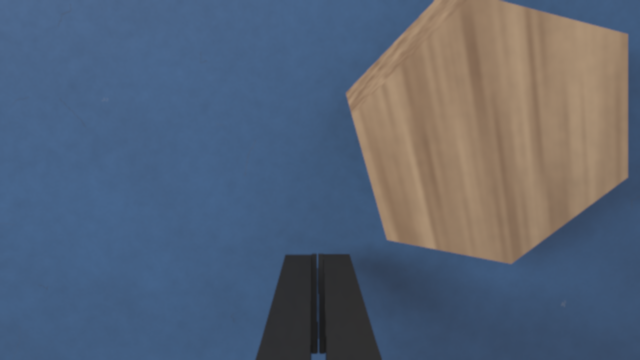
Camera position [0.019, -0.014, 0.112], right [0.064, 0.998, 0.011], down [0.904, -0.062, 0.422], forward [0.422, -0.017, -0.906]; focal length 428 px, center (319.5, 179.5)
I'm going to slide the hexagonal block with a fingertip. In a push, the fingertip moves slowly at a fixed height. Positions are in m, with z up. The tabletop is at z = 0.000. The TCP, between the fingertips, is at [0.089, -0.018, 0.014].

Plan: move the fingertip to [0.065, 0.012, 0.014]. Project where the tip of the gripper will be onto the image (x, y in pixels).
[430, 174]

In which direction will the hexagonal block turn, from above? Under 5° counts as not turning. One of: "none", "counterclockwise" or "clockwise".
none
